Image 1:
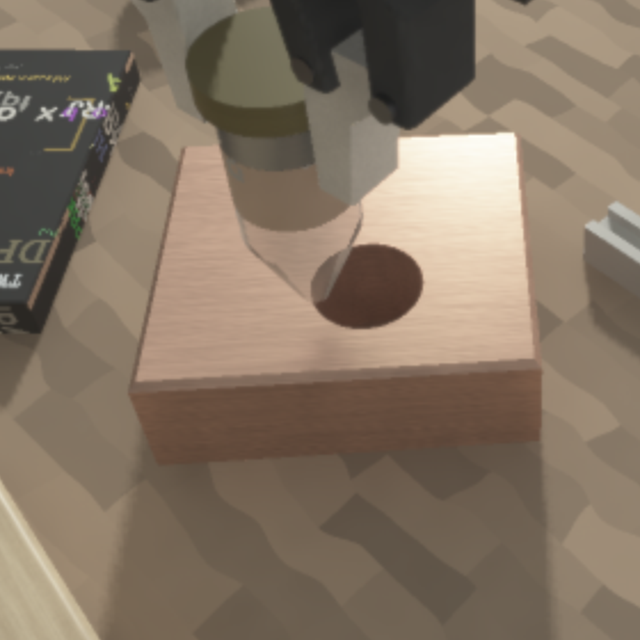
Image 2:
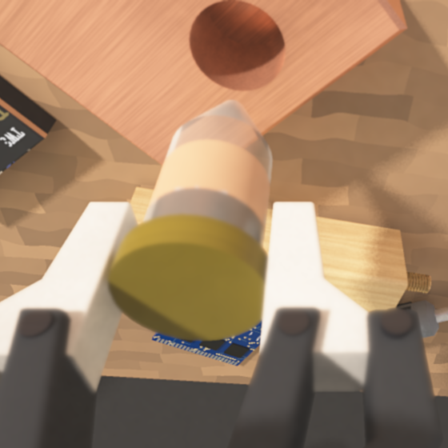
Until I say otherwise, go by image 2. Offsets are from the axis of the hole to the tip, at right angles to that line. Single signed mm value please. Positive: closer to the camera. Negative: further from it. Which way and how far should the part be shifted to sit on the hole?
12.2

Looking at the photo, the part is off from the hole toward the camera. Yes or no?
No
